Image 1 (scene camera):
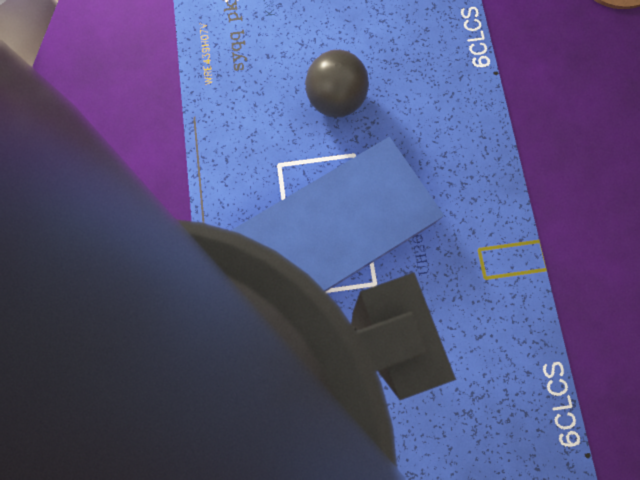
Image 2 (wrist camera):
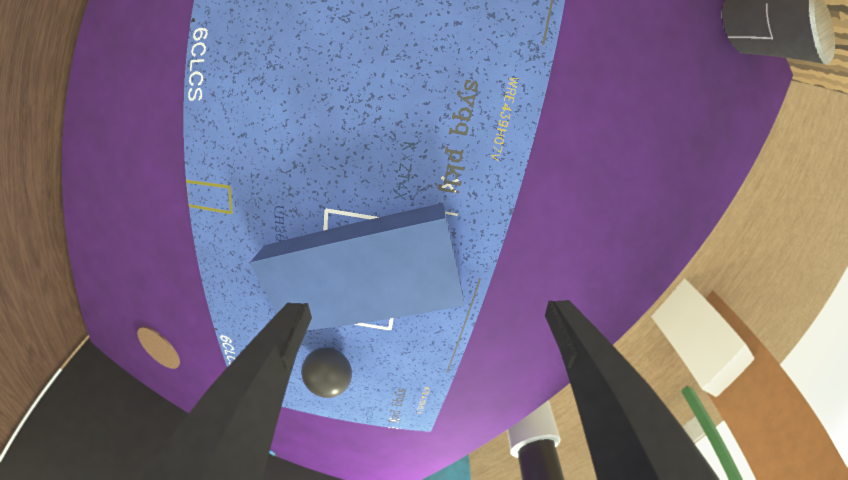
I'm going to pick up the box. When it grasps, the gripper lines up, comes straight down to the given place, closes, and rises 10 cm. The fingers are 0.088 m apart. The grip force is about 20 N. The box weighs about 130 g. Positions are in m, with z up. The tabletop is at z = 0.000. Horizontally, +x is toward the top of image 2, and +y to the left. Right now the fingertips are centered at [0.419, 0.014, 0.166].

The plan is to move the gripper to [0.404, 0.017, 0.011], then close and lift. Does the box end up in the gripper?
No

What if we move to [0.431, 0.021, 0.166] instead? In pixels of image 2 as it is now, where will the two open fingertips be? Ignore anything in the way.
[286, 283] and [534, 282]

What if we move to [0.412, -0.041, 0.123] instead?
[449, 266] and [609, 262]
